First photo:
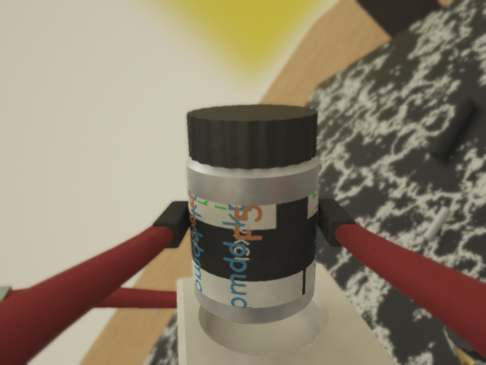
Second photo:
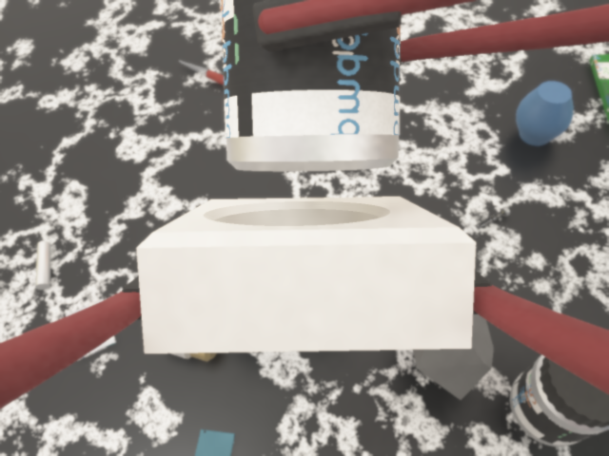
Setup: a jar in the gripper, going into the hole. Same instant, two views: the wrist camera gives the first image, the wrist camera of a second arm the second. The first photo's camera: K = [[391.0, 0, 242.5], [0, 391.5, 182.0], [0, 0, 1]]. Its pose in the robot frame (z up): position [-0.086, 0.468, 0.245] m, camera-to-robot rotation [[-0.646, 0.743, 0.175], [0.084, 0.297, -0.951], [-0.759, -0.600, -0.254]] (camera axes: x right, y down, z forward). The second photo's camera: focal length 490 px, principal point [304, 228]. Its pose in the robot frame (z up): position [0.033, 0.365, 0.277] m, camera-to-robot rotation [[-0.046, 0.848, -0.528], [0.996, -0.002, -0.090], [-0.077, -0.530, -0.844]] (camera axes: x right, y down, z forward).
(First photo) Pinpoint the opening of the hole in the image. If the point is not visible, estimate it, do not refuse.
[262, 309]
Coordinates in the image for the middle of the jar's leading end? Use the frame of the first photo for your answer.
[254, 290]
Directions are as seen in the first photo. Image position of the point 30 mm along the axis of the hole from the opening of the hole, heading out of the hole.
[262, 230]
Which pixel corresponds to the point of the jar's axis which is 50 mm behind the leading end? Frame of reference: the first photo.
[252, 140]
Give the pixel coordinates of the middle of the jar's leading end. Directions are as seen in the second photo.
[312, 167]
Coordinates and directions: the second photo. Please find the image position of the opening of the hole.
[297, 211]
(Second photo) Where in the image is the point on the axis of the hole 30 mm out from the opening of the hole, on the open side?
[294, 84]
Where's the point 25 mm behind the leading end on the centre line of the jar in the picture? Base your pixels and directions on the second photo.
[311, 55]
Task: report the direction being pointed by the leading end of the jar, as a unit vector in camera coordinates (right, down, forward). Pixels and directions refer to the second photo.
[0.02, 0.99, 0.16]
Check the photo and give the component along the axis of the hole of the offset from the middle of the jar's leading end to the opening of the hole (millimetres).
10.8 mm
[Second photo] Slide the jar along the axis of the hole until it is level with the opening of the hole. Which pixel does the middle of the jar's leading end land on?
[313, 213]
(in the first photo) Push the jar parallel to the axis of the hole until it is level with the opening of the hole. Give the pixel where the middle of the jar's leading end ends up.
[254, 317]
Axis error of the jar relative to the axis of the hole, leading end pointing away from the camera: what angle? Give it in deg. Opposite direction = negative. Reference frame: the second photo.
0
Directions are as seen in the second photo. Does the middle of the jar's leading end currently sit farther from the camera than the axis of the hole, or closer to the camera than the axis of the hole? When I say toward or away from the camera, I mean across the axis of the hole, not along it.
Closer
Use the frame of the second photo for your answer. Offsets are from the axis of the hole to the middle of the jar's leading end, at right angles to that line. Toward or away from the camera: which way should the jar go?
Away from the camera
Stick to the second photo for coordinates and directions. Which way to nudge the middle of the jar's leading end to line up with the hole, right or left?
Left
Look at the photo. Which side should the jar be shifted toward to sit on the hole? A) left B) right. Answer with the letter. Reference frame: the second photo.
A
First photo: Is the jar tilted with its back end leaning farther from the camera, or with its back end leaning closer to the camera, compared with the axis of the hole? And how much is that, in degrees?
0°
